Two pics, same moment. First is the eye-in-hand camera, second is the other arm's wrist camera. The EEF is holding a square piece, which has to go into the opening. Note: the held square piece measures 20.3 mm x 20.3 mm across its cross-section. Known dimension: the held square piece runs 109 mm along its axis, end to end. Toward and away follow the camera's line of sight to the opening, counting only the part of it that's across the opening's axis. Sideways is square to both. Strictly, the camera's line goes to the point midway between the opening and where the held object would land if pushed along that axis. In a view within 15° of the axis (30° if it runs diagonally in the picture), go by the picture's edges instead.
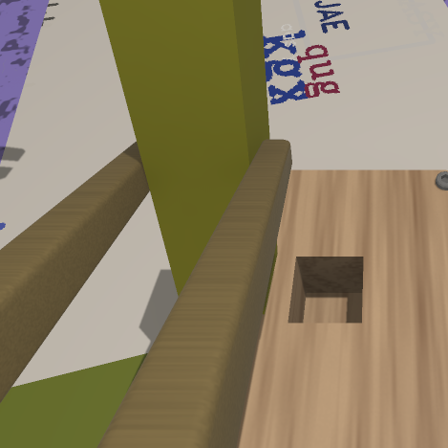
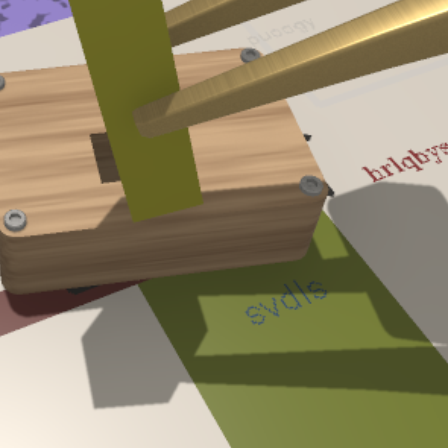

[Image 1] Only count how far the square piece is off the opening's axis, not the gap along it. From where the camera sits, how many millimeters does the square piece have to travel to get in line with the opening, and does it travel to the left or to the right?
23.3 mm, to the right
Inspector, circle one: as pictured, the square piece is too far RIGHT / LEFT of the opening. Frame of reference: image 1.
Left
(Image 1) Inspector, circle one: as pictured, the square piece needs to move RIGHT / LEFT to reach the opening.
Right
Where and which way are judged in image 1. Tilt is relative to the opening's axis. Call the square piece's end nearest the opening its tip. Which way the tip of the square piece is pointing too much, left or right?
It points too much to the left.
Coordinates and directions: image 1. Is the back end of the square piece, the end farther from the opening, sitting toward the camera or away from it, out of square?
Away from it
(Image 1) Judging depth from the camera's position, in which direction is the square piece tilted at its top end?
Away from the camera's position
